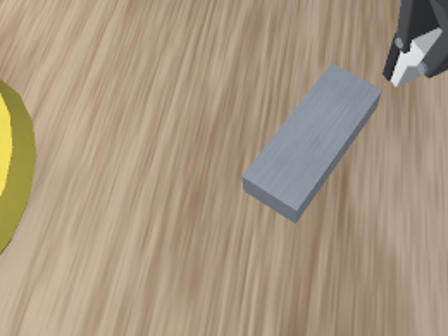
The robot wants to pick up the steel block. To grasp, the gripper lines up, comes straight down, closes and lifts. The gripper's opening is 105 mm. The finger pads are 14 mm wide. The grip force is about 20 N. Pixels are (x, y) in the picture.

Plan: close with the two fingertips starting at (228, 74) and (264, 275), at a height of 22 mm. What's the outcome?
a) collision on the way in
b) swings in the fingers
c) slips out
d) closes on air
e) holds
d
